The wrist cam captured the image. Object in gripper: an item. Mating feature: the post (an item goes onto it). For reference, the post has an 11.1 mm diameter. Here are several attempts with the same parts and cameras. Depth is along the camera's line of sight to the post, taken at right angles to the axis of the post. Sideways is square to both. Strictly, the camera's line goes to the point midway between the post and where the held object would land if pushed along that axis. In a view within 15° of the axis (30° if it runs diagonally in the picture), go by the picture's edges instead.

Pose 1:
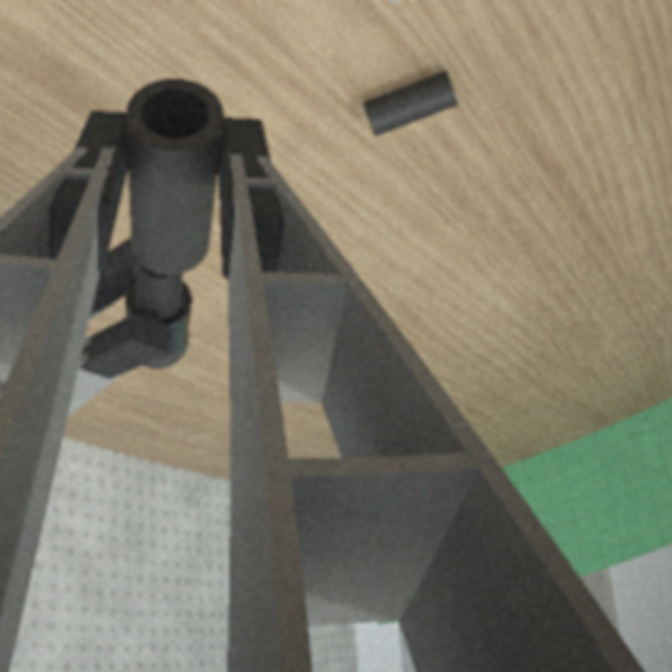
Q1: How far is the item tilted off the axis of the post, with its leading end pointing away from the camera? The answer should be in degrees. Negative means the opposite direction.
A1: 0

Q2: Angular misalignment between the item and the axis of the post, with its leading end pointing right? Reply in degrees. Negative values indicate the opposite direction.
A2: 0

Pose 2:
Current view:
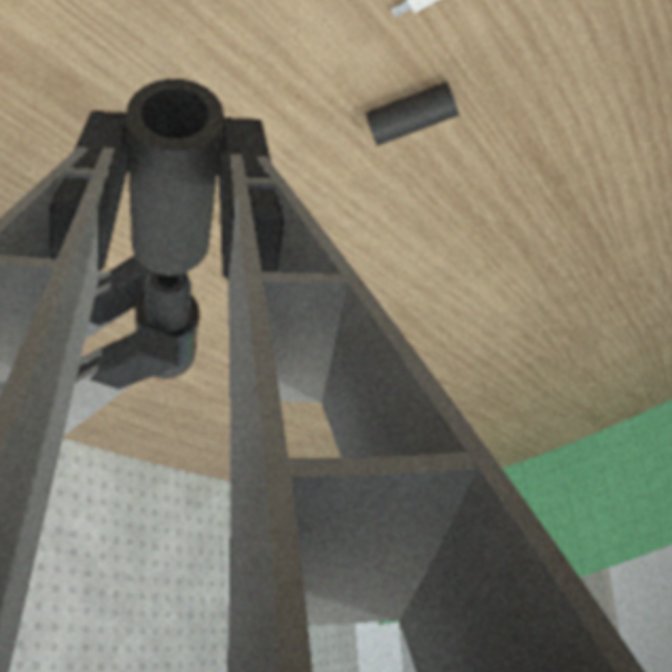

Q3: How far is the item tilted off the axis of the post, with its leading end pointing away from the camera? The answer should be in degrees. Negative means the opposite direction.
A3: 0

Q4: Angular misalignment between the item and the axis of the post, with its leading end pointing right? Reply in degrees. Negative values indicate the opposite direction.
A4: 0

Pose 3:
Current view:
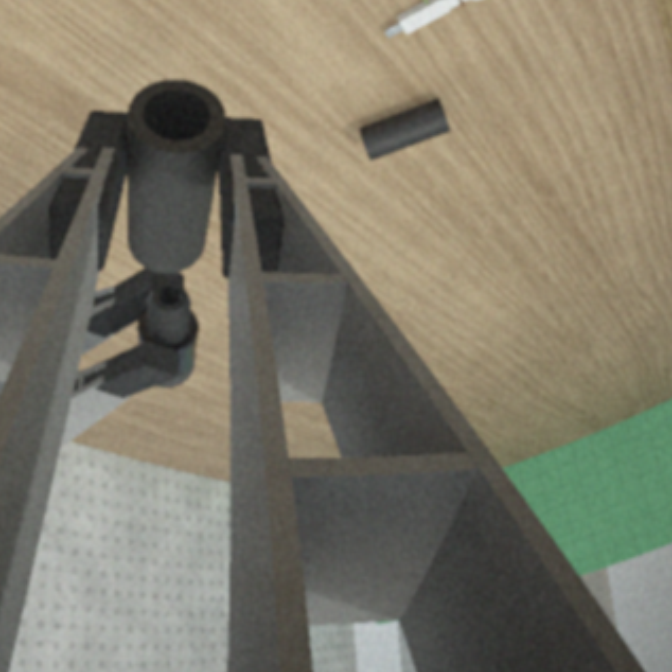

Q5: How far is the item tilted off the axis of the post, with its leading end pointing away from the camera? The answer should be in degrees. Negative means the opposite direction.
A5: 1

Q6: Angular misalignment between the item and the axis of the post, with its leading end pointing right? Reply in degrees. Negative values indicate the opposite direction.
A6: -2

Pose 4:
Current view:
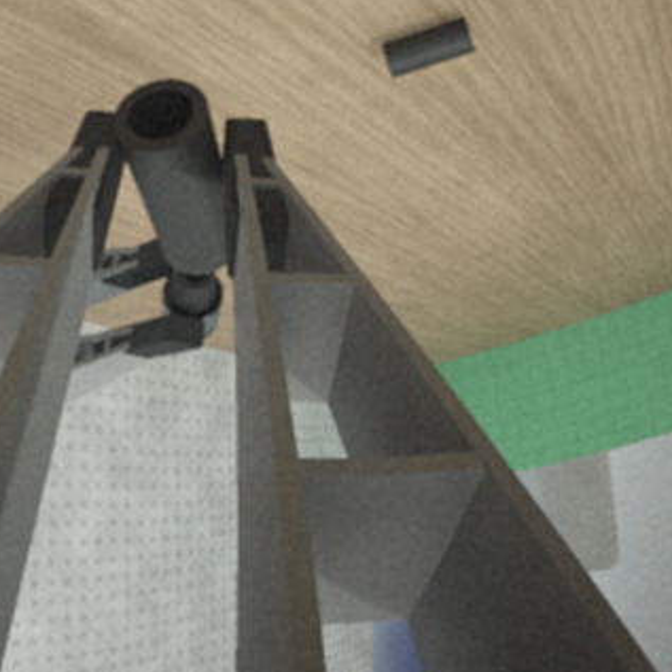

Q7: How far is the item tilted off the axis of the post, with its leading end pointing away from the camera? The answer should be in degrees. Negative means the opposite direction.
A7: -11

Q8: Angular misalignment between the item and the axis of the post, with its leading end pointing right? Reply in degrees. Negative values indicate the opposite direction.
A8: 13

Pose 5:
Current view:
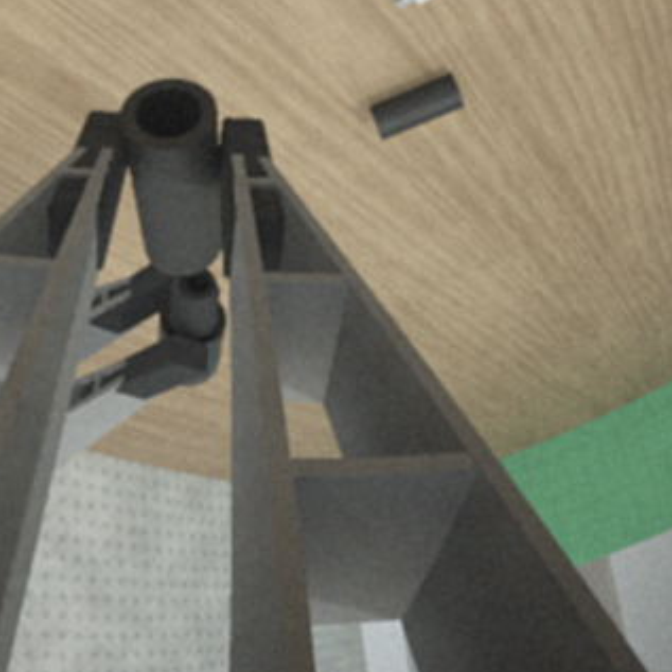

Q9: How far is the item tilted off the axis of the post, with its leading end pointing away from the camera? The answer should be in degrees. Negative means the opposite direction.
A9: 0

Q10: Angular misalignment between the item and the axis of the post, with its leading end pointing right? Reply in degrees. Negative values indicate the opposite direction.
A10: 5

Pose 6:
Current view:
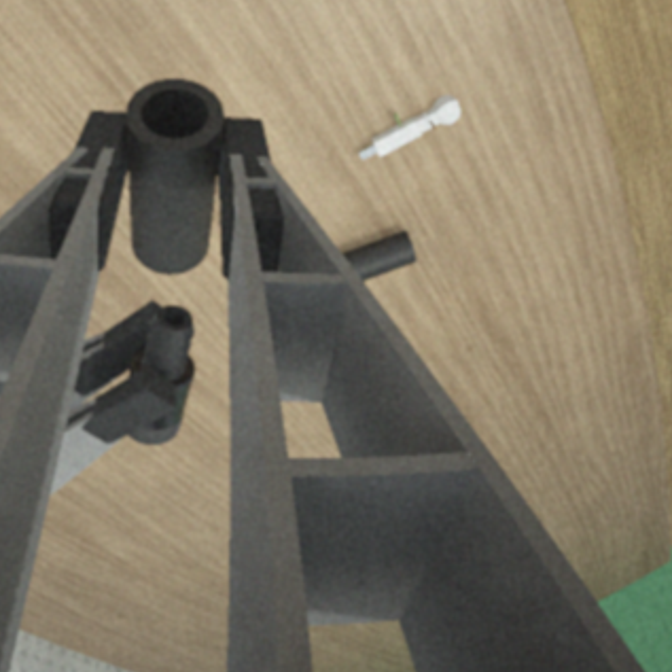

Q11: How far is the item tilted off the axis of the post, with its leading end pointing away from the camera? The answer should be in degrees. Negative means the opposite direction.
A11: 19

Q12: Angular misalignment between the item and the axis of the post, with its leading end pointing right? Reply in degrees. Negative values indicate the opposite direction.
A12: 4

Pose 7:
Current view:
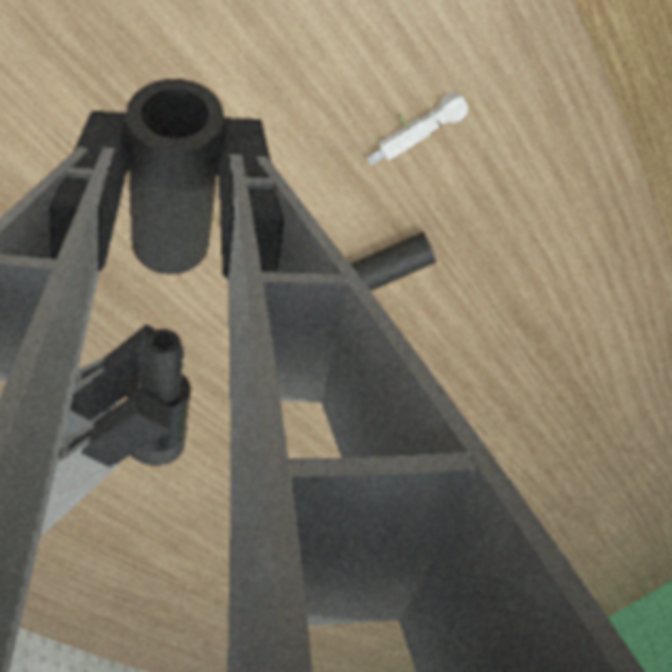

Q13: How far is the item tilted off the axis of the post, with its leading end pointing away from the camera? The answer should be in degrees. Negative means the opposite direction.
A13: 19

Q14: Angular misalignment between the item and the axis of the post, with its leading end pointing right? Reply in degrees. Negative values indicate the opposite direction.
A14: 1

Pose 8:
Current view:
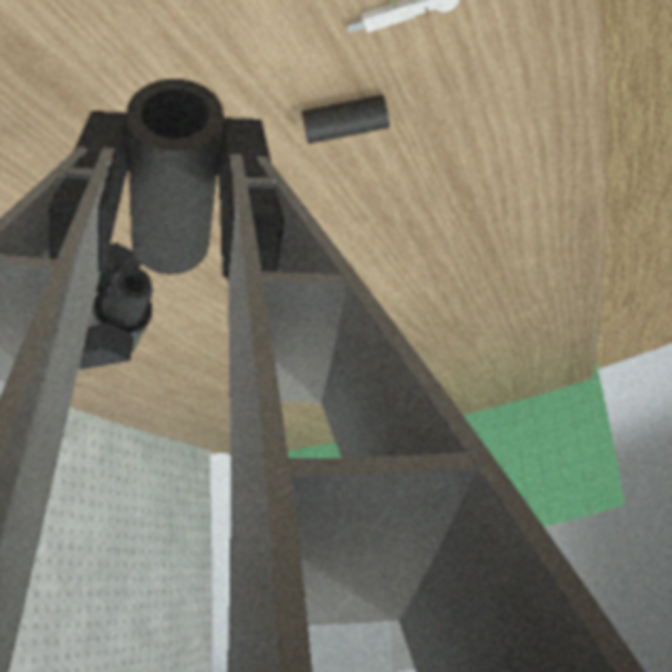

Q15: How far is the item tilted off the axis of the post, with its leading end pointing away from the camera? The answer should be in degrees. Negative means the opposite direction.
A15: -1

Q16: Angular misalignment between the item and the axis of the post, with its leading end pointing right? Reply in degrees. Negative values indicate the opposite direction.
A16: 12
